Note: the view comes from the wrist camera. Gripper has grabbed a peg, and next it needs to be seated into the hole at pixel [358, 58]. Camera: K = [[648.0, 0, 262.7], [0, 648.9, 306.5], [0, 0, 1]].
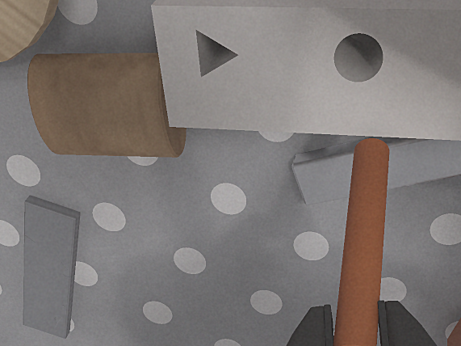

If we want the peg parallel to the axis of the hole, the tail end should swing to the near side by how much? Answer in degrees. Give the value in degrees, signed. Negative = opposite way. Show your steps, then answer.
Tip at [371, 149]
50 mm back along its center line: [356, 322]
If it were straight, that would be at [354, 279]
The difference has a component of 47.6 px to the far side
At about 3.87 px/mm, that's 47.6 / 3.87 = 12.3 mm
Its tail end leans asin(12.3 / 50) = 14° that way, so its tip points to the near side
=> +14

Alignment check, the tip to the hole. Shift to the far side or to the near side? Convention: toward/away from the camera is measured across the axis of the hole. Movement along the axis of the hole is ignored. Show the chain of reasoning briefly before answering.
Tip at [371, 149], hole at [358, 58]
Gap along the axis ≈ 1.0 mm
Pushed straight in, it lands at [372, 147]
Its miss has a component of 86.7 px to the far side
Scale that way ≈ 4.09 px/mm
Offset = 86.7 / 4.09 = 21.2 mm
=> near side

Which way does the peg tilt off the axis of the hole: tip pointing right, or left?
left
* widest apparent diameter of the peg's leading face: 29 px
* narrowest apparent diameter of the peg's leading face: 22 px
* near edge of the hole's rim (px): [362, 33]
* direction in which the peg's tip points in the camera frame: [0.15, -0.83, 0.54]
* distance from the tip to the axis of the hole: 22.2 mm
